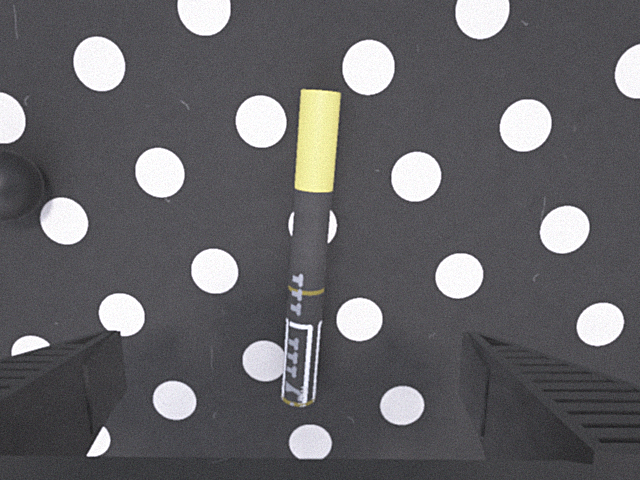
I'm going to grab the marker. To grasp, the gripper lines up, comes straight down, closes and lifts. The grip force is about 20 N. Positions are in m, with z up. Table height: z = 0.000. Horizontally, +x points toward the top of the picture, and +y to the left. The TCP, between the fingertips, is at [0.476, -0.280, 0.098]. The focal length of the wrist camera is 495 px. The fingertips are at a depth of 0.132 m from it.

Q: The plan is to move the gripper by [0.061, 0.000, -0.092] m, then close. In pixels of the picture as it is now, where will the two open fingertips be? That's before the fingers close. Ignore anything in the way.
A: [199, 123] and [414, 123]

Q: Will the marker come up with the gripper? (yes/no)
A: yes
